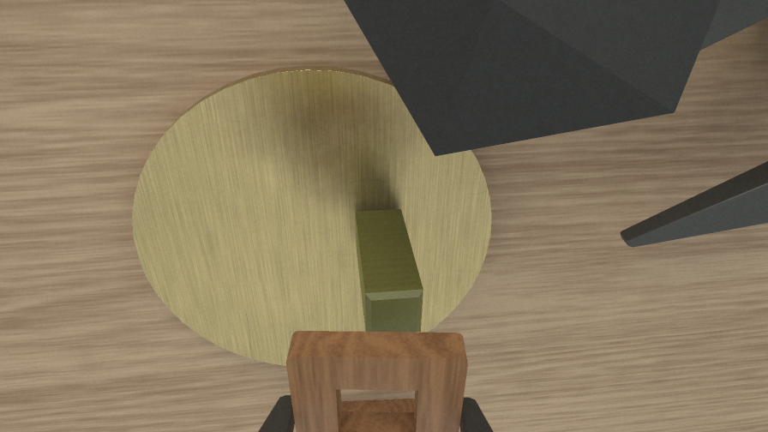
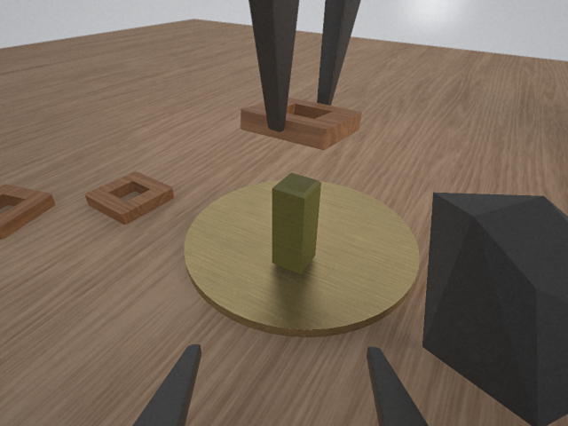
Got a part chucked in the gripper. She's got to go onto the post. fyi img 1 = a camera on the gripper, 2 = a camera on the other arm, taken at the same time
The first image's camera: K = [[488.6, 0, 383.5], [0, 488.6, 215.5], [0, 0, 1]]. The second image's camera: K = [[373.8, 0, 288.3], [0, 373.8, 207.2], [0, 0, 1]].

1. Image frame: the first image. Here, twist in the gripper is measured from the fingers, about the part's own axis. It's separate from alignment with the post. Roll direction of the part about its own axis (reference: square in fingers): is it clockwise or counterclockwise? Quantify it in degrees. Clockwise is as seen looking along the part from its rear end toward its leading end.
0°
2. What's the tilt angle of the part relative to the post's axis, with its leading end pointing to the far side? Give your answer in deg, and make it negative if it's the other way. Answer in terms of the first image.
1
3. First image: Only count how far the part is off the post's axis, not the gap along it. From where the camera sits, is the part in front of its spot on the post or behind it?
behind
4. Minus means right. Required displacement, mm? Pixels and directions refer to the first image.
-7.1 mm
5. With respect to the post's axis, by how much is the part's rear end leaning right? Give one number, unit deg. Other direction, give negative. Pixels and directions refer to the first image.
-7
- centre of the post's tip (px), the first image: (394, 316)
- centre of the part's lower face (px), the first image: (377, 388)
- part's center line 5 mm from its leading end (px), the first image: (377, 405)
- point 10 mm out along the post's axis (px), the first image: (399, 343)
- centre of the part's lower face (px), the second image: (302, 129)
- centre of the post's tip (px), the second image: (297, 182)
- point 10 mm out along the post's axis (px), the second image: (298, 161)
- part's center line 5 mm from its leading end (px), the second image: (303, 117)
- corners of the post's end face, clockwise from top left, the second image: (276, 184), (291, 172), (317, 180), (303, 193)
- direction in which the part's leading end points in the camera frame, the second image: [-0.08, 0.88, 0.46]
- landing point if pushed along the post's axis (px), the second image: (300, 174)
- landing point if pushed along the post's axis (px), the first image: (370, 324)
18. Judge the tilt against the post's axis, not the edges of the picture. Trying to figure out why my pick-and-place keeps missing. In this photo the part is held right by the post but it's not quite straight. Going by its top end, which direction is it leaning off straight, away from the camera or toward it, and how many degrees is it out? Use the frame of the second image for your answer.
Away from the camera, 6°
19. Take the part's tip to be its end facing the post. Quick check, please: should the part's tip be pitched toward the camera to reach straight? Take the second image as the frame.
No
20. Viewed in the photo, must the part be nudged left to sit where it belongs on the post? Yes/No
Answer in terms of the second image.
Yes
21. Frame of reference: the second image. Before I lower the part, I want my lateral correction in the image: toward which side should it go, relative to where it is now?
The left.
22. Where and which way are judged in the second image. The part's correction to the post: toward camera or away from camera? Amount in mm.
Toward camera, 7.2 mm.
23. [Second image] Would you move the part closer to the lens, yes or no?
Yes
